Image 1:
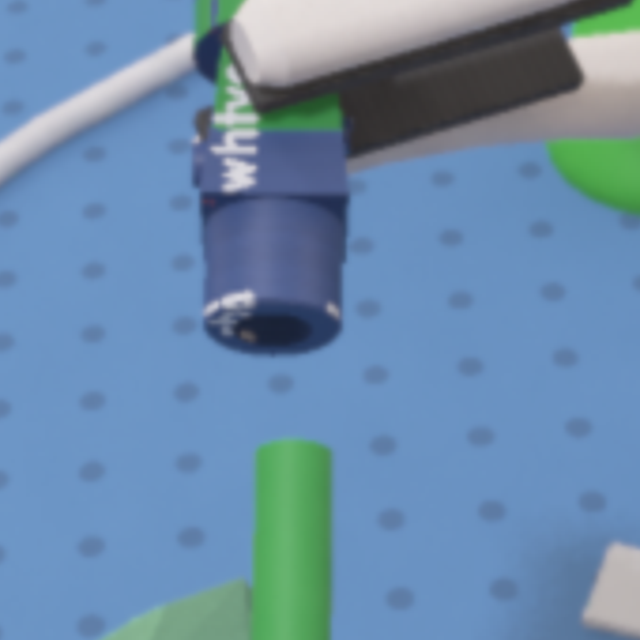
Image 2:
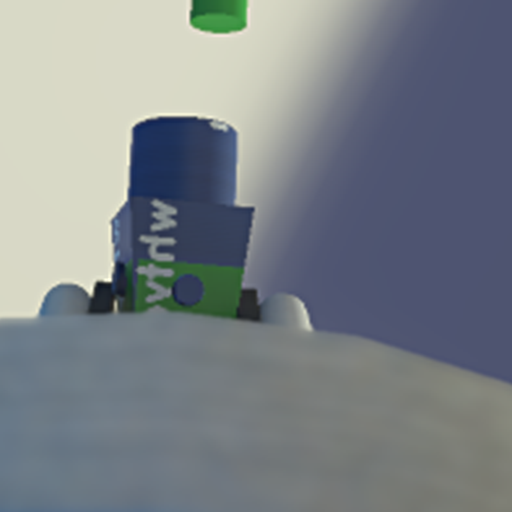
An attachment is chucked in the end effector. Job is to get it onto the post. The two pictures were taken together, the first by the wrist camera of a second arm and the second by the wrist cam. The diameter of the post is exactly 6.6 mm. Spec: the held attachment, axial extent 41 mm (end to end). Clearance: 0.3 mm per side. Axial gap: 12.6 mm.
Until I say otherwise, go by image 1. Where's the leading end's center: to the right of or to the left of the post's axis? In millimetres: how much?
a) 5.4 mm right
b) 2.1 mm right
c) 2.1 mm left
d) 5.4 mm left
c
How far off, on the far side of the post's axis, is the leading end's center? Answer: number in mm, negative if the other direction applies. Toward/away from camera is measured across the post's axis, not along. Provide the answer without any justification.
2.9
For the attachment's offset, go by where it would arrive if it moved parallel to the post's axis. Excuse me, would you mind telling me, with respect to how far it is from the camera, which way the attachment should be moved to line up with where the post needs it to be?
Nearer the camera
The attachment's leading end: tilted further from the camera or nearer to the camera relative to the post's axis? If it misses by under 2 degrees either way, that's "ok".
ok
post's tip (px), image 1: (294, 453)
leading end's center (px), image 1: (272, 330)
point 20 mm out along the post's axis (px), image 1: (297, 240)
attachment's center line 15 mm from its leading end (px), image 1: (275, 178)
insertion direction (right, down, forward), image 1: [-0.02, 0.92, -0.39]
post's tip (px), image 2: (218, 24)
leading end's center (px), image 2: (184, 130)
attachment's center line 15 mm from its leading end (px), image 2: (178, 258)
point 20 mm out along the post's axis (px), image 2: (211, 190)
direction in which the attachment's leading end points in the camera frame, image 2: [0.05, -0.95, 0.31]
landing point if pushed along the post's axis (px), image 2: (189, 26)
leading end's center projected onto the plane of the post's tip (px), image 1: (269, 465)
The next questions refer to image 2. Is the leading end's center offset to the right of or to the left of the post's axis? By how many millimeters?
3.3 mm left
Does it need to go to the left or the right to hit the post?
right
